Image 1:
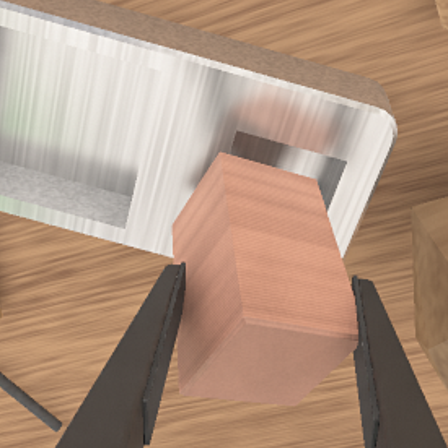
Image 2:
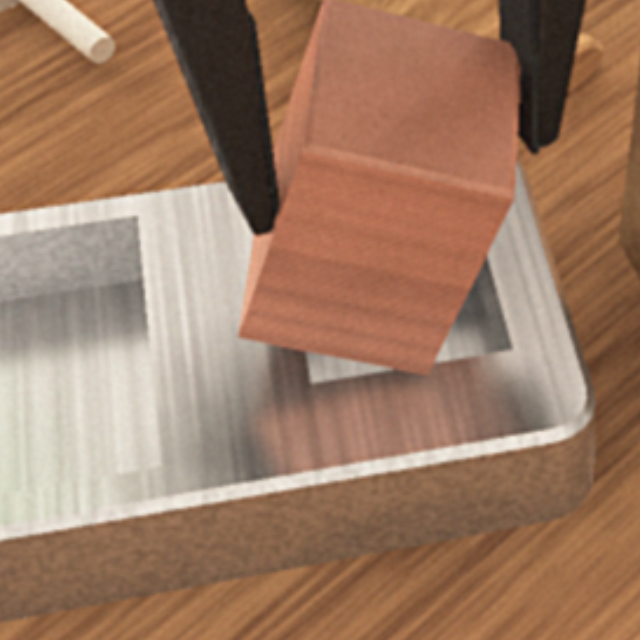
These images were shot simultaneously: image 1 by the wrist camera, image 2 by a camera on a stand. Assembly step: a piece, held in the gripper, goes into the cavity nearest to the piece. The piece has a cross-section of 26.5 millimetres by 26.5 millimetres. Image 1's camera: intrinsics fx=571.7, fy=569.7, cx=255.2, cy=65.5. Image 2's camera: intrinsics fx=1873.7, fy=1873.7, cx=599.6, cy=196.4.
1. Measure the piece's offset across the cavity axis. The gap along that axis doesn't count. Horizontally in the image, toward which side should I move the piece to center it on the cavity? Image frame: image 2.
The right.
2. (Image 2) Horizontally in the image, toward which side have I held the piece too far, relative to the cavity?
The left.
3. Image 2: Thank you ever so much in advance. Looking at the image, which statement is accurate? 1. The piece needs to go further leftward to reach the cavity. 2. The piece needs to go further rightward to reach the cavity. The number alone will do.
2
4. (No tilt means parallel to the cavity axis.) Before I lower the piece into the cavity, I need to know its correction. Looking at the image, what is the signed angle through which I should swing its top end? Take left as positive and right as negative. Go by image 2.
17°
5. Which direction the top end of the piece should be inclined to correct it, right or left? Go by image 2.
It should be inclined to the left.
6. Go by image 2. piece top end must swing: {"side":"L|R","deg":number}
{"side":"L","deg":17}
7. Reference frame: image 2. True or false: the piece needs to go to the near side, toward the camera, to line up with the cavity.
False
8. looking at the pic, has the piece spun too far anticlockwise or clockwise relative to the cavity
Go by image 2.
clockwise
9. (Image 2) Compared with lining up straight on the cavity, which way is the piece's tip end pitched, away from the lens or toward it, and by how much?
Away from the lens, 8°
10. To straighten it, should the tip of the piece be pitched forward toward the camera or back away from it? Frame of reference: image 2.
The tip should be pitched forward toward the camera.
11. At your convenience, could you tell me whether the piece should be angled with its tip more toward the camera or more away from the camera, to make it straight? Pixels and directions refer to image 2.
Toward
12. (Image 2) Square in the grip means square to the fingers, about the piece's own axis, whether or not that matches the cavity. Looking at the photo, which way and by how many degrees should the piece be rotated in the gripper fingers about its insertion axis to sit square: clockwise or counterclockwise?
counterclockwise, 27°
